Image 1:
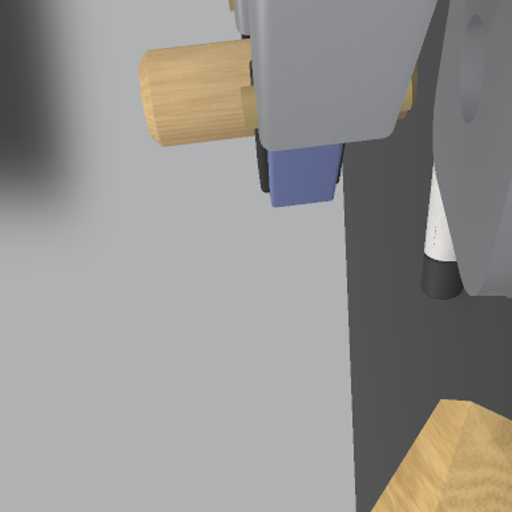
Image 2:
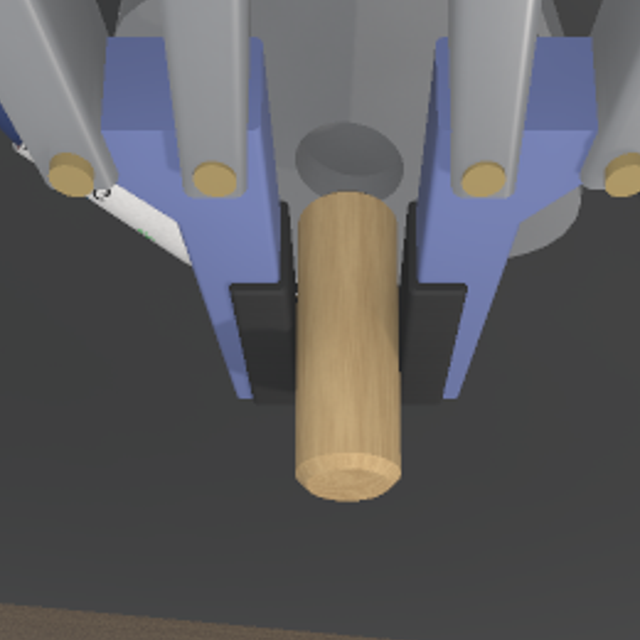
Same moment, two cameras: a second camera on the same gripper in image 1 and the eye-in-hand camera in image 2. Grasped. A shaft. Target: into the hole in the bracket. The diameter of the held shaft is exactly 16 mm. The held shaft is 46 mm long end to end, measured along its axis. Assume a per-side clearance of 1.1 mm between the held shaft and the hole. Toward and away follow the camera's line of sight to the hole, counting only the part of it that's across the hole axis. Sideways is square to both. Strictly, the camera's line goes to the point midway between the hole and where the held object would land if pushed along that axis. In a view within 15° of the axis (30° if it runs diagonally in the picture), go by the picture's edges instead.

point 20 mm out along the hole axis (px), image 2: (335, 271)
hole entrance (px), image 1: (471, 70)
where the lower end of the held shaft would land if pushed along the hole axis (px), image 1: (474, 69)
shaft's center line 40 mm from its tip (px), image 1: (180, 96)
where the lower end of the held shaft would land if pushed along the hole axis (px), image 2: (355, 158)
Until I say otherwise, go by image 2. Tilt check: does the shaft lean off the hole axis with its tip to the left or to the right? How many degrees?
left, 7°
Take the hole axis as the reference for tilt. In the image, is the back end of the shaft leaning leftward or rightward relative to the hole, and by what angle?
Rightward, 7°
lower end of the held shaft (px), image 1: (408, 69)
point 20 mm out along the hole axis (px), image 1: (358, 71)
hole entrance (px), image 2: (349, 166)
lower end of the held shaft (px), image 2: (347, 218)
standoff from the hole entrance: 11 mm
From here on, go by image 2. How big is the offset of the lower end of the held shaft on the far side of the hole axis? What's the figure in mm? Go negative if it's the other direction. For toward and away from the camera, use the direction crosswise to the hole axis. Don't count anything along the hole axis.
-2
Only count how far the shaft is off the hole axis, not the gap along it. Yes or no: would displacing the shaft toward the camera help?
No
